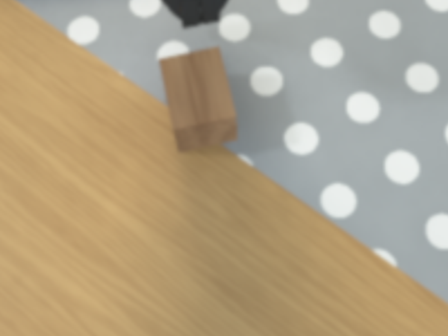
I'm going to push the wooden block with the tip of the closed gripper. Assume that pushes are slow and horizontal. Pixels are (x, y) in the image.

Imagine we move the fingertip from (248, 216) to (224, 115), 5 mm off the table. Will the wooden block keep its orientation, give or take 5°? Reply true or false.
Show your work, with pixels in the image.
In the image, it goes mostly up.
The center of mass is at (198, 100). Projected to the push's height, it's at (199, 108).
The push's line passes right of the center of mass.
Pushing up, right of the center of mass, turns it counterclockwise.
Answer: false
